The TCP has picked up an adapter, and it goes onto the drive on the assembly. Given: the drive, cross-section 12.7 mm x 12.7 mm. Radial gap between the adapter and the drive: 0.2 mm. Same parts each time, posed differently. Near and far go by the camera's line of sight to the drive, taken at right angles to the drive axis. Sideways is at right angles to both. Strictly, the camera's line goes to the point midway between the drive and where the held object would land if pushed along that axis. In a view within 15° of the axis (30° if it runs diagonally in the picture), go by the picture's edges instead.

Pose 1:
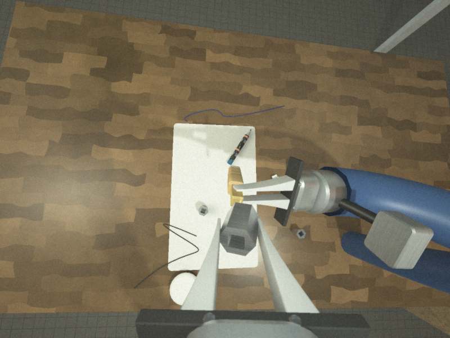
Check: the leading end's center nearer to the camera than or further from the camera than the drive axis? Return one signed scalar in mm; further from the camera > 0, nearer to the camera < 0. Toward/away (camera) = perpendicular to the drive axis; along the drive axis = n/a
0
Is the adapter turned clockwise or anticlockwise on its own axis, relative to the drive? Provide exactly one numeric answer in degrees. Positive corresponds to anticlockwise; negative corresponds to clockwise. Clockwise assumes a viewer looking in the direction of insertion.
8
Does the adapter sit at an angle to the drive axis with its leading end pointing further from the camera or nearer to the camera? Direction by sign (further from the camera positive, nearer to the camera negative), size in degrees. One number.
-5
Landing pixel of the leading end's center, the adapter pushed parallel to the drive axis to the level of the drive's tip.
x=241, y=202

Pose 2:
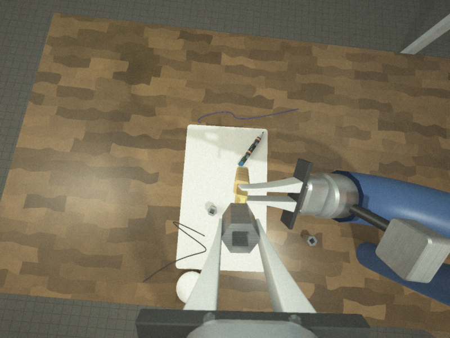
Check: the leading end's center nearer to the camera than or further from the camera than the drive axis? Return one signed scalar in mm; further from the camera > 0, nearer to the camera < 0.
2
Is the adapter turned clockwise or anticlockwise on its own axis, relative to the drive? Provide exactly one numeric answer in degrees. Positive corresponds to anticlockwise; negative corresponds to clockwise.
9
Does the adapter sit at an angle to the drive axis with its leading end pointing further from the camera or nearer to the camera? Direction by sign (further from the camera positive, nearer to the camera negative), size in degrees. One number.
0
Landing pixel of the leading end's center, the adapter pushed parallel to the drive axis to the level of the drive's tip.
x=239, y=202

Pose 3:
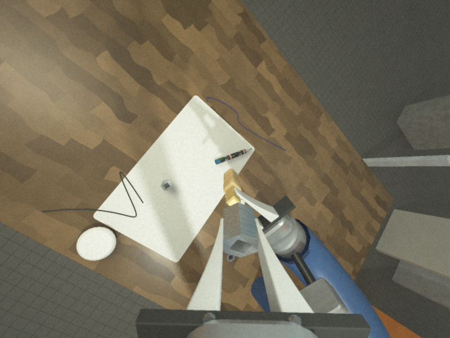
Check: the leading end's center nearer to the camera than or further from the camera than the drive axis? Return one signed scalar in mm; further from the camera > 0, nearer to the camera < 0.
-5
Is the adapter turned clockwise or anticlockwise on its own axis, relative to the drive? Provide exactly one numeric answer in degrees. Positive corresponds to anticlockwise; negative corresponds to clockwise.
20
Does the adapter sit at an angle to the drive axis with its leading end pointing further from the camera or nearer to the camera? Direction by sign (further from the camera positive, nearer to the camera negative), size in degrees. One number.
-17
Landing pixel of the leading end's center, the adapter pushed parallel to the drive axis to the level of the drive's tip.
x=236, y=199

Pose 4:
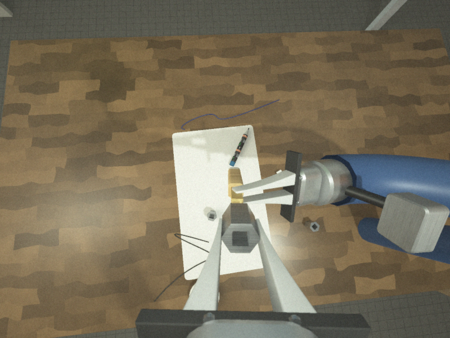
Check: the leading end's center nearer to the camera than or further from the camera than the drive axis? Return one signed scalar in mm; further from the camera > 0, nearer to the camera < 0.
0
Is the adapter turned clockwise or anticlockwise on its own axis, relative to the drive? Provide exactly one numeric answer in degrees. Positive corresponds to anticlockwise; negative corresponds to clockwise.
0
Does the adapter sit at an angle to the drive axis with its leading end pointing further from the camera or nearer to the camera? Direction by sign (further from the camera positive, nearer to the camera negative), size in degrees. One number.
0
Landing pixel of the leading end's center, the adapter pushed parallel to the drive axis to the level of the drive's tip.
x=237, y=205

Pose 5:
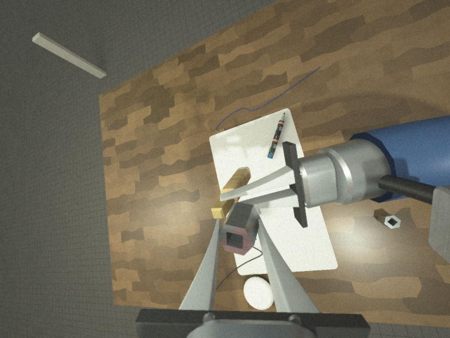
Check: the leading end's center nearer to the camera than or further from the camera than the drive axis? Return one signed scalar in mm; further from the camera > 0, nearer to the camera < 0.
-17
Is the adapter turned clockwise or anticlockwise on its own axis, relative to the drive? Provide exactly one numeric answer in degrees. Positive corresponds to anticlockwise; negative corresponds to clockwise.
-15
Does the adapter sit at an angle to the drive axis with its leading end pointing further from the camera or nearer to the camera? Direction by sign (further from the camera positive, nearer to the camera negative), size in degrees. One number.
0
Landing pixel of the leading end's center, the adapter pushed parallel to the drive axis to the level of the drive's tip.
x=244, y=215

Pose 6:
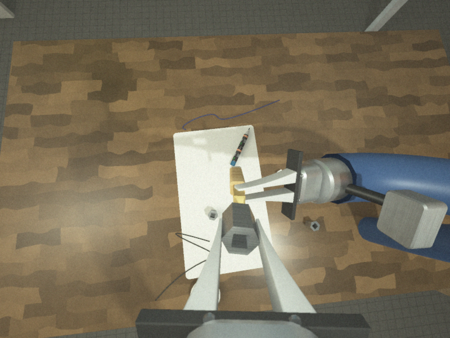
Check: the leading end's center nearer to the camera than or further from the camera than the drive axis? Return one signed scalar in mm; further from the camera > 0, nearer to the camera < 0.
0
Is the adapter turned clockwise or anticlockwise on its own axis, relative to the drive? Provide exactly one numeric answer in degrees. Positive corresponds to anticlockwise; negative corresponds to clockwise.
-7
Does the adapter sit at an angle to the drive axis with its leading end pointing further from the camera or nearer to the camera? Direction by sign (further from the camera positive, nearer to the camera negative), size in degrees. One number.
-5
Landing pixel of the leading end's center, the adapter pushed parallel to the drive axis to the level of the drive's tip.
x=237, y=202
